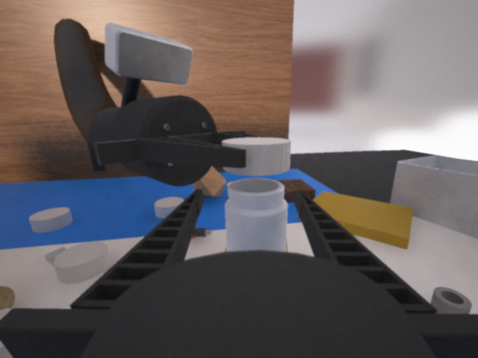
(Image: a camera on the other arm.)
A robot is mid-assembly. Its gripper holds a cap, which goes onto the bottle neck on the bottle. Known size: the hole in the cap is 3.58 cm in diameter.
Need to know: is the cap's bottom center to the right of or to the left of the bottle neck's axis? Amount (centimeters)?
0.00 cm
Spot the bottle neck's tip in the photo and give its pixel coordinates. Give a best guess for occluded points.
[256, 185]
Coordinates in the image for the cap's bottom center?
[256, 167]
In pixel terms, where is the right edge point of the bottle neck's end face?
[282, 185]
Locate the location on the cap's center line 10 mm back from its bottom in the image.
[256, 151]
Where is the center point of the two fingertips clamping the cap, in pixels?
[269, 153]
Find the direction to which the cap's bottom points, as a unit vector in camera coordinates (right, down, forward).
[0.01, 0.96, 0.27]
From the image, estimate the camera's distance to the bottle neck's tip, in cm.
14.0 cm
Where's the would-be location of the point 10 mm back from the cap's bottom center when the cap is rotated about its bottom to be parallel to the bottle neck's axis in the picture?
[256, 151]
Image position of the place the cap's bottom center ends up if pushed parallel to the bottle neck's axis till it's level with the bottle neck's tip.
[256, 185]
